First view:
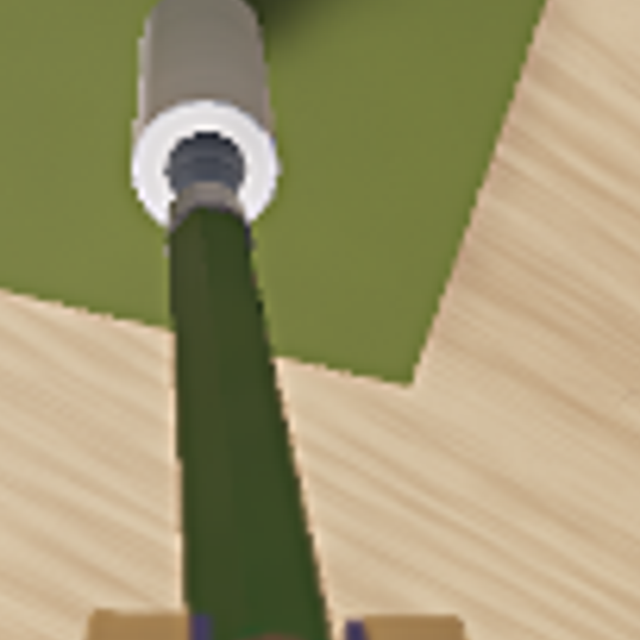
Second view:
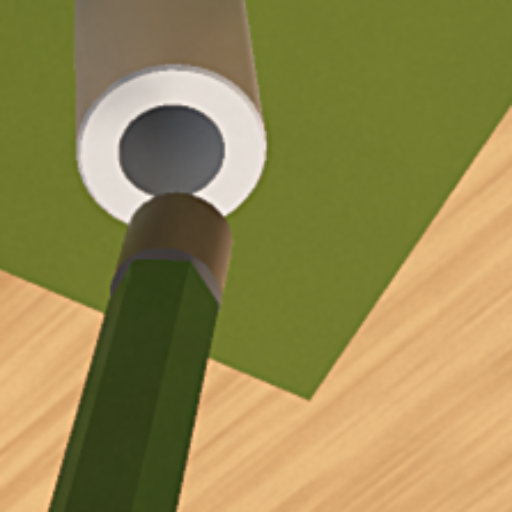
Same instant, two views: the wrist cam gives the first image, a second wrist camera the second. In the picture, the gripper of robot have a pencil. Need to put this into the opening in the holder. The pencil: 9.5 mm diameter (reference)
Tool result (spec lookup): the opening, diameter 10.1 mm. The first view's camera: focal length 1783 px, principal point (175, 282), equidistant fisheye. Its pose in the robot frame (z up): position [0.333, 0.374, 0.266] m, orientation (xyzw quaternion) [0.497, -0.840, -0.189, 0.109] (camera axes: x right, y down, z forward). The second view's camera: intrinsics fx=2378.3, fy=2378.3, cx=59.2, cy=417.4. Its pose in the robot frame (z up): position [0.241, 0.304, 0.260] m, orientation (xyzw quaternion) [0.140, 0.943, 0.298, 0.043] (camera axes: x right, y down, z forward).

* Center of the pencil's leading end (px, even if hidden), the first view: (206, 220)
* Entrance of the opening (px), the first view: (205, 170)
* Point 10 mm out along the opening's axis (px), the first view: (206, 201)
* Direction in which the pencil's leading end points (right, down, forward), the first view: [-0.02, -0.27, 0.96]
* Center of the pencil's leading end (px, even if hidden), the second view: (180, 235)
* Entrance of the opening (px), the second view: (171, 152)
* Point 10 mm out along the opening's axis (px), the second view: (175, 205)
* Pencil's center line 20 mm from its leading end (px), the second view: (152, 347)
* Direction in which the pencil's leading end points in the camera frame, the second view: [0.16, -0.52, 0.84]
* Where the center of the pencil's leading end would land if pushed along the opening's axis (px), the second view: (173, 153)
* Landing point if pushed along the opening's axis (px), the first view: (205, 171)

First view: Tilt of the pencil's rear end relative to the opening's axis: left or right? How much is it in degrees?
1.5° right

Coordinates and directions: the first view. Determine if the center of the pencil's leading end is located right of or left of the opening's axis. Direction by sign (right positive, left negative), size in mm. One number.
-0.1

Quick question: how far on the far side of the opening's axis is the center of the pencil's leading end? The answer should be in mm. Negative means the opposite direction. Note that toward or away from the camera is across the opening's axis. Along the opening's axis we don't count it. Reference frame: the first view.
0.2

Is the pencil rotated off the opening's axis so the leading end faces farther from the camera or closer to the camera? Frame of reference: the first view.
Farther

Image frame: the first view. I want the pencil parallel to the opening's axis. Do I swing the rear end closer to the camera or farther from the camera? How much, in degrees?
9.5° farther

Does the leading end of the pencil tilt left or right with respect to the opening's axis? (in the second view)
Right

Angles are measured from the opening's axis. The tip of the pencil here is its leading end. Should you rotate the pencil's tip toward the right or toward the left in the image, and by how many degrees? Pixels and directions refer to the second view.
Toward the left, 8.7°
